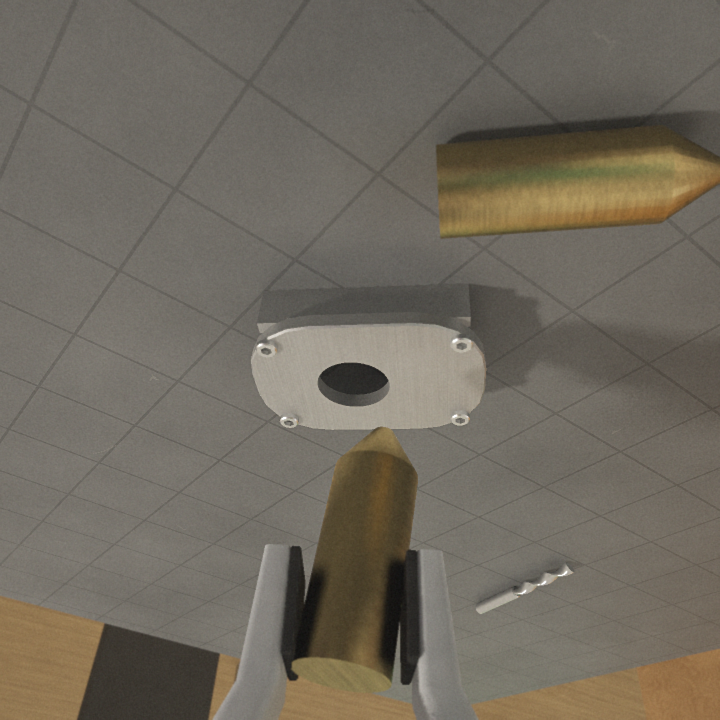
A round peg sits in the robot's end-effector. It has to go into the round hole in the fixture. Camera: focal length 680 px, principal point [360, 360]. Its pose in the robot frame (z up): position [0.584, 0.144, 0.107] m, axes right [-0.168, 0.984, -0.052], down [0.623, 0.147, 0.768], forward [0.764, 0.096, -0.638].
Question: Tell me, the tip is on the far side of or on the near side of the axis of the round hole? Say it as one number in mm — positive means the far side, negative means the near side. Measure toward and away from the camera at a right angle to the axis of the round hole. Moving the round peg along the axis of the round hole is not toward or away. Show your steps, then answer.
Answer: Tip at [383, 432], round hole at [353, 385]
Gap along the axis ≈ 17.9 mm
Pushed straight in, it lands at [386, 363]
Its miss has a component of 23.4 px to the near side
Scale that way ≈ 2.81 px/mm
Offset = 23.4 / 2.81 = 8.3 mm
Final answer: -8.3

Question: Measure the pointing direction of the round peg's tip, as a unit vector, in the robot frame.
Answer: [-0.01, 0.12, -0.99]

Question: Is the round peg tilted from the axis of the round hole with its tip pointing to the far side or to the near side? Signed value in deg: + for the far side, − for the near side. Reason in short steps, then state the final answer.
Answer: If it were straight, the round peg would be seen about 56° from end-on
It's seen about 56° from end-on
Its tail end leans 56 - 56 = 0°
Final answer: 0

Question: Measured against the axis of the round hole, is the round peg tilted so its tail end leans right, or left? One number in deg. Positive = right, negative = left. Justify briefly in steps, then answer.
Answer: Tip at [383, 432]
30 mm back along its center line: [358, 575]
If it were straight, that would be at [378, 578]
The difference has a component of 20.3 px left
At about 5.83 px/mm, that's 20.3 / 5.83 = 3.5 mm
Its tail end leans asin(3.5 / 30) = 7° that way, so its tip points right
Final answer: -7

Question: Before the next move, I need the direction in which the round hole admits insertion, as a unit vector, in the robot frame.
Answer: [0.00, 0.00, -1.00]

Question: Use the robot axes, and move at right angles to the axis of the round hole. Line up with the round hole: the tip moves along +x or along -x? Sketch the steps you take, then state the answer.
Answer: Move right ≈ -6.9 mm, along [-0.14, 0.99, 0.00]
Move to the far side ≈ 8.3 mm, along [0.99, 0.14, 0.00]
x: -6.9 × -0.14 + 8.3 × 0.99 = 9.2 mm
Final answer: +x

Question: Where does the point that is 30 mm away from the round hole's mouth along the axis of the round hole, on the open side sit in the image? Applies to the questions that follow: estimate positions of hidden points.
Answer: [344, 505]

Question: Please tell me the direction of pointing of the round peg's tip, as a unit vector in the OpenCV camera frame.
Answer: [0.17, -0.75, 0.64]
